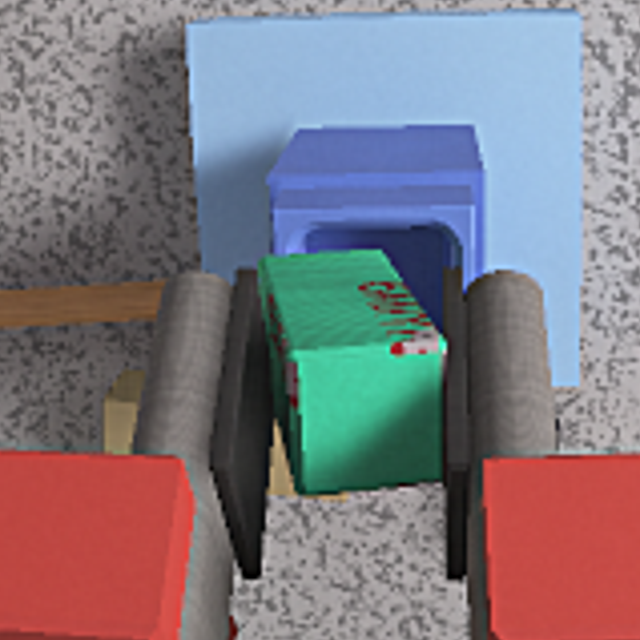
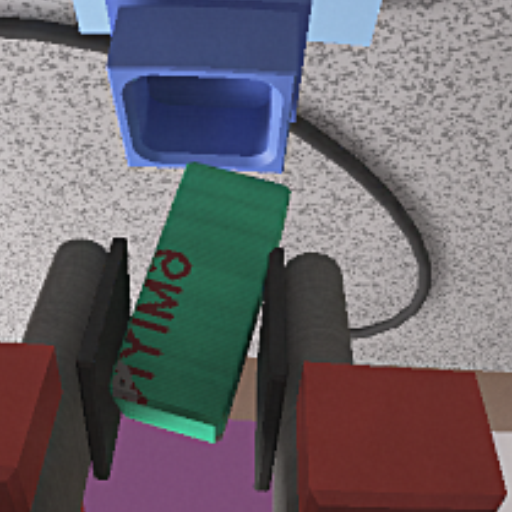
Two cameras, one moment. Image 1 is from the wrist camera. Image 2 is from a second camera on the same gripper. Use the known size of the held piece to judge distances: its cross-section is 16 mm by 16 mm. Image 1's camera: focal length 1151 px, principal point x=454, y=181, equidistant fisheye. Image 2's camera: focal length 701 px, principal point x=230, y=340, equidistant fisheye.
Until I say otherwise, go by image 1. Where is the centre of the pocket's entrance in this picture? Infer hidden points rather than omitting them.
x=375, y=305

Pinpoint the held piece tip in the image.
x=321, y=310

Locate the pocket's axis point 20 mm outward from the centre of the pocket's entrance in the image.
x=368, y=358

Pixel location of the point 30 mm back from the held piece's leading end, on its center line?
x=360, y=397

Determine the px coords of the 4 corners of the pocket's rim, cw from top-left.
x=293, y=231, x=452, y=228, x=455, y=375, x=302, y=378

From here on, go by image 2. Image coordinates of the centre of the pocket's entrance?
x=203, y=125

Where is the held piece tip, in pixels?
x=238, y=196

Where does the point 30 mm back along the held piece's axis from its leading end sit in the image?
x=180, y=375

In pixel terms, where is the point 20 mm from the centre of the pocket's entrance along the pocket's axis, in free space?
x=192, y=235

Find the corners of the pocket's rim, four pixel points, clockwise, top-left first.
x=128, y=80, x=274, y=86, x=267, y=164, x=142, y=158

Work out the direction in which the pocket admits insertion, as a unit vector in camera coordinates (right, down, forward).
[0.06, -0.95, 0.31]

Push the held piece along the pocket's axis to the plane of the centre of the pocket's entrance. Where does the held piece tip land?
x=242, y=138

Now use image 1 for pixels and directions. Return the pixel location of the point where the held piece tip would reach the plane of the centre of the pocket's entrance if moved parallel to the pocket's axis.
x=328, y=284

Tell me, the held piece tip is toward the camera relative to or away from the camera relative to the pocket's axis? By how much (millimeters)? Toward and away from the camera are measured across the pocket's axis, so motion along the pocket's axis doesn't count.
Toward, 1.7 mm

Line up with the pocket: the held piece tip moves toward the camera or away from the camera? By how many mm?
Away, 1.7 mm

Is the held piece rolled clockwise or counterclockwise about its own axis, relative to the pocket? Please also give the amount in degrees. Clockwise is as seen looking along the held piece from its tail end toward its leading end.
Clockwise, 1 degree

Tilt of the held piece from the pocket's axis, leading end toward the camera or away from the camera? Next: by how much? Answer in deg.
Away, 3 degrees

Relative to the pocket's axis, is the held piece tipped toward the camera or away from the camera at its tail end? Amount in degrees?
Toward, 3 degrees

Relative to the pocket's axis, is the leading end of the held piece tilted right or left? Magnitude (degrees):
Left, 12 degrees
